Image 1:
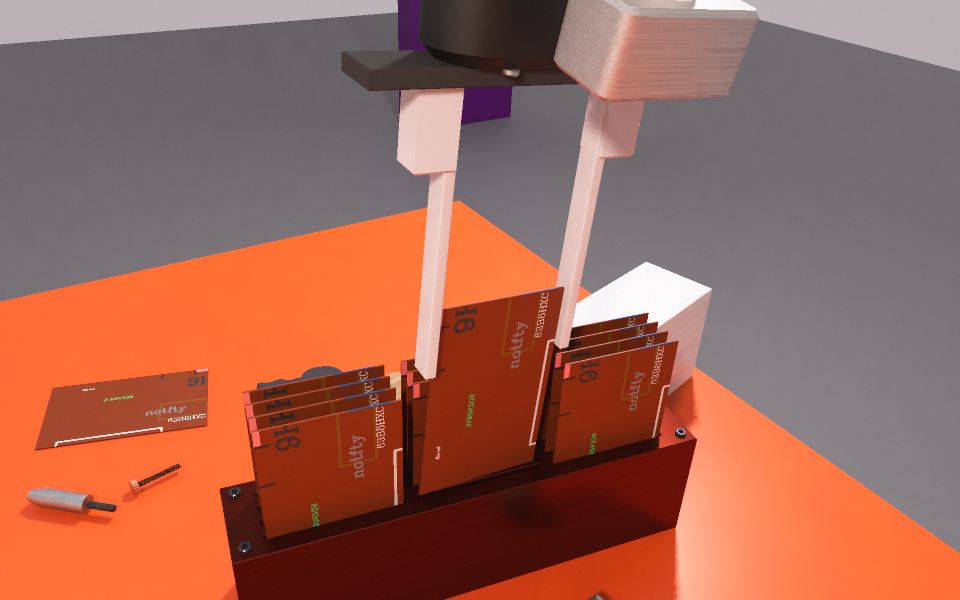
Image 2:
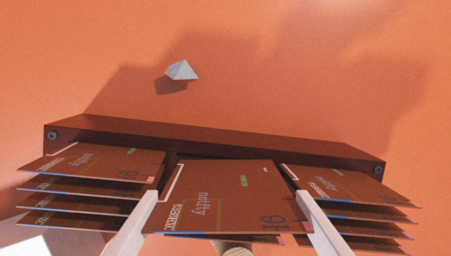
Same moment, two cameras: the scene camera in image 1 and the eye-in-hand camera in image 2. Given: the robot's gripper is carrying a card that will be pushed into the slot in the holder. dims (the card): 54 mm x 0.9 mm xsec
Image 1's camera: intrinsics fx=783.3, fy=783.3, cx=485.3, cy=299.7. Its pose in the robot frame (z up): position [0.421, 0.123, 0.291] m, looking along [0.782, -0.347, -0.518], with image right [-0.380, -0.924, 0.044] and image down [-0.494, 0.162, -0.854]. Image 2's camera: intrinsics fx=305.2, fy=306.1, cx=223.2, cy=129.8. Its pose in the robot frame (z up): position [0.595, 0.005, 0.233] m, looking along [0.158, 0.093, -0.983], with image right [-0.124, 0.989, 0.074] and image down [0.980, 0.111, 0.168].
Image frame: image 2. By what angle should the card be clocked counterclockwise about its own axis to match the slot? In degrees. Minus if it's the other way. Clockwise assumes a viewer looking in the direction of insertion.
-7

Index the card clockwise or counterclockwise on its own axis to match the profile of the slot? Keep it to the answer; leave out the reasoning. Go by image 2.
Clockwise

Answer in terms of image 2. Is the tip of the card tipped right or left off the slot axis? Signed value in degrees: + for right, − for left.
4

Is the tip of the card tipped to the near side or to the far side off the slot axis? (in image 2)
Far side

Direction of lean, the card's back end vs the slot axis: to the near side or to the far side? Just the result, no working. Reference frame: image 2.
Near side
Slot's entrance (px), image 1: (480, 480)
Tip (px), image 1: (477, 476)
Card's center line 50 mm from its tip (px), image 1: (491, 378)
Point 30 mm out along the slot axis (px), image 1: (483, 424)
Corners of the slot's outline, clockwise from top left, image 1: (417, 494), (538, 463), (540, 466), (419, 498)
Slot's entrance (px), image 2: (223, 159)
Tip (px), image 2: (225, 160)
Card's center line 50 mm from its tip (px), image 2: (226, 191)
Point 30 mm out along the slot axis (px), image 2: (227, 174)
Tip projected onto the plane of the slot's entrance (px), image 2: (225, 159)
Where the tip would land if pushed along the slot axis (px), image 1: (477, 480)

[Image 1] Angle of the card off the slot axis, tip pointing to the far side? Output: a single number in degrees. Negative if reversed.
-2

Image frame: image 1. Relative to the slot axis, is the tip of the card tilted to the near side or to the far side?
Near side
